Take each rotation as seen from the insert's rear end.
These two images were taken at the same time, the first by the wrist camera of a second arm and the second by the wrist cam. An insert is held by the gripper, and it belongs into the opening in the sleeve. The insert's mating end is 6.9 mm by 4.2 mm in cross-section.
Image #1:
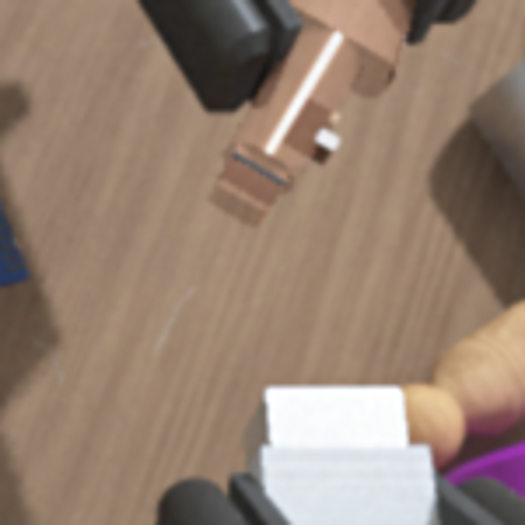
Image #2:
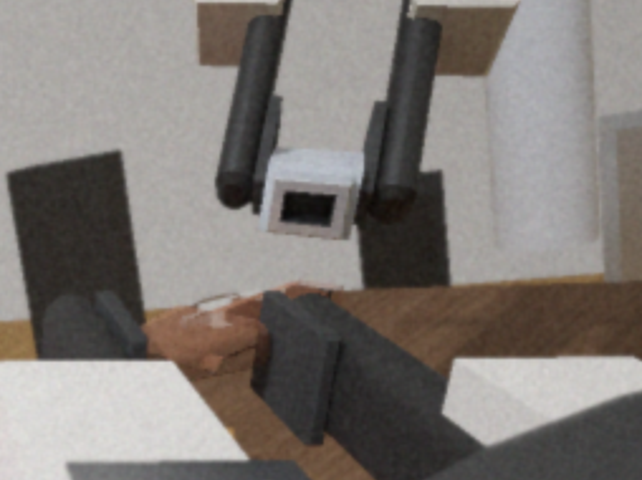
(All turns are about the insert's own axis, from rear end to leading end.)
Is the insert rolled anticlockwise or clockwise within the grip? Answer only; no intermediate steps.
anticlockwise
